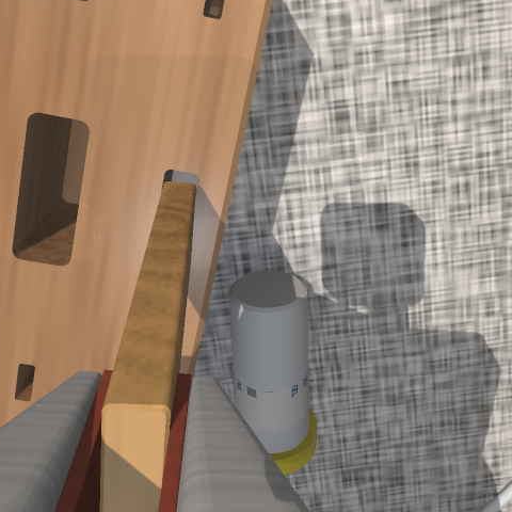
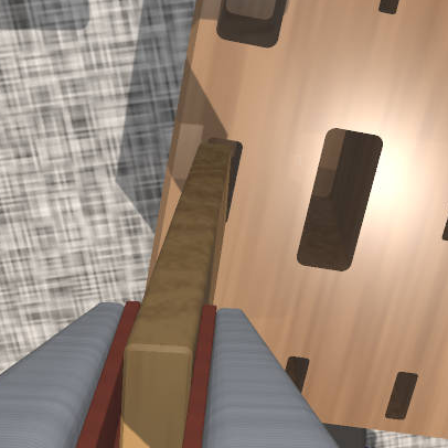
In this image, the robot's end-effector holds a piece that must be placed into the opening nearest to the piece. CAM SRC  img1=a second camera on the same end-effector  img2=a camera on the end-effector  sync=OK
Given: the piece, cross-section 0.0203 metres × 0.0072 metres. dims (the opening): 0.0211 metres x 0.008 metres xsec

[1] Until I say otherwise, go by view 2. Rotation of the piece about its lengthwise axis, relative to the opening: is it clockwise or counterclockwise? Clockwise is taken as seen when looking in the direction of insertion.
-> counterclockwise
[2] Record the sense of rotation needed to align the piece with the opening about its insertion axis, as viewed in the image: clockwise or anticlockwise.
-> clockwise
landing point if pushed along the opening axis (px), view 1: (179, 216)
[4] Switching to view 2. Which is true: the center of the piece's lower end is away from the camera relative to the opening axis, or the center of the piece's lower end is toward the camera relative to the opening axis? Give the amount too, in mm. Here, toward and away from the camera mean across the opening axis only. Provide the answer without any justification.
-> 0 mm
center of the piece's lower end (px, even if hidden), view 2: (212, 186)
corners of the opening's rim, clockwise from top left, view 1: (165, 168), (200, 174), (183, 257), (150, 252)
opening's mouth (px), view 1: (174, 214)
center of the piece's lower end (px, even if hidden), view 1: (177, 223)
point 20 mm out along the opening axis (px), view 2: (210, 228)
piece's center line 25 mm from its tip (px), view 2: (198, 245)
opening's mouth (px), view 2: (218, 181)
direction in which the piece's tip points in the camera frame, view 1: [-0.07, -0.28, 0.96]
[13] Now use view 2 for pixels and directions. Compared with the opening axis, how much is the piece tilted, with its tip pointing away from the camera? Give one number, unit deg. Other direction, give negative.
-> 3
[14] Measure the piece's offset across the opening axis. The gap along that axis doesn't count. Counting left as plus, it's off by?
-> 1 mm
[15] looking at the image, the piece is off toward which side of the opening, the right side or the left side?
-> the left side
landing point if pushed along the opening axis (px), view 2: (213, 178)
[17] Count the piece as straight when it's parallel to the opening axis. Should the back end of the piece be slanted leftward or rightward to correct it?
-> It should be slanted rightward.
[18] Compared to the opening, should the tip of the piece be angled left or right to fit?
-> Left.
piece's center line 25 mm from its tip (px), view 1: (166, 285)
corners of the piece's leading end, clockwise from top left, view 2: (200, 144), (229, 146), (223, 228), (195, 226)
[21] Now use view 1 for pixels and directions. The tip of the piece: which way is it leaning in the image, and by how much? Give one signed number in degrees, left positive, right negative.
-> 2°
